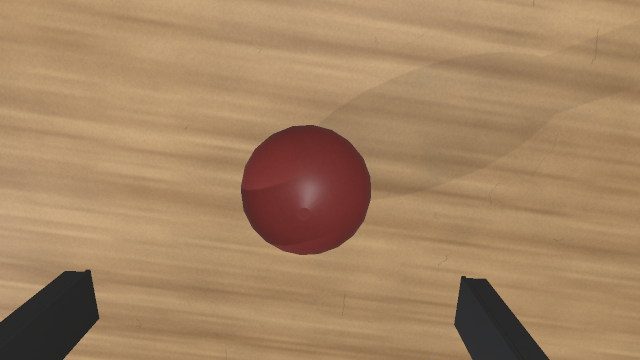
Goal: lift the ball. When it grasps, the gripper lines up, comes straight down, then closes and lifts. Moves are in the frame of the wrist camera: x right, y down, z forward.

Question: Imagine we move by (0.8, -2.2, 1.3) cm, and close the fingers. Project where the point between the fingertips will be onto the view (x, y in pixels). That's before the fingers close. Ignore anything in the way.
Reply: (309, 205)

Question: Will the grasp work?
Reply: Yes

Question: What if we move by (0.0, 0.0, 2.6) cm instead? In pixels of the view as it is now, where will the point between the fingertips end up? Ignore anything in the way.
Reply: (286, 271)

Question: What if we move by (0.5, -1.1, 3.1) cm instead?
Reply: (302, 233)
